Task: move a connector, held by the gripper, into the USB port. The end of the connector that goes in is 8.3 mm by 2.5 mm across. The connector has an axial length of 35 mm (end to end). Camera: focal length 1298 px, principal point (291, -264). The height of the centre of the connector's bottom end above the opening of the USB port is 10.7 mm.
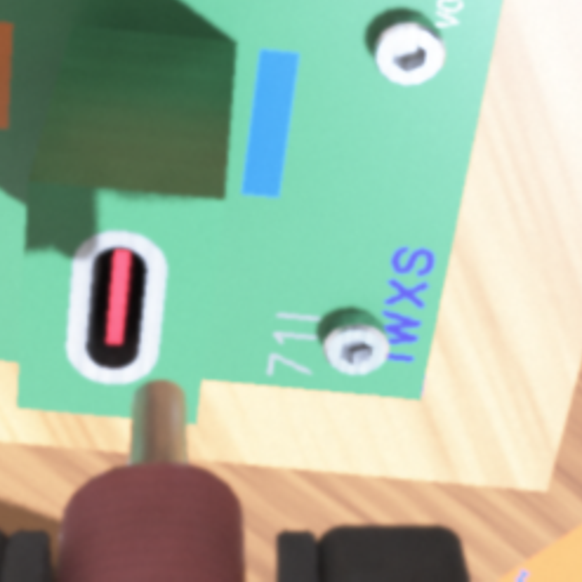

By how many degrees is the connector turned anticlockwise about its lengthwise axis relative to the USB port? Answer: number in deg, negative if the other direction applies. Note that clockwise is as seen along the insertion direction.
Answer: 7

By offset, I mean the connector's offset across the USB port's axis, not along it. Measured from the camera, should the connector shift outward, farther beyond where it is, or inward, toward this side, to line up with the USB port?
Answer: Outward

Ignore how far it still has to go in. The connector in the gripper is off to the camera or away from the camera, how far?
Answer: To the camera, 3.1 mm.
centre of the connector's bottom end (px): (161, 445)
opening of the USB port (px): (116, 308)
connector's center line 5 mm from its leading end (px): (158, 543)
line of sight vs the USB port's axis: 46 degrees
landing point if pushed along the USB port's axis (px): (181, 272)
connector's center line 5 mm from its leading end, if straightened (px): (149, 546)
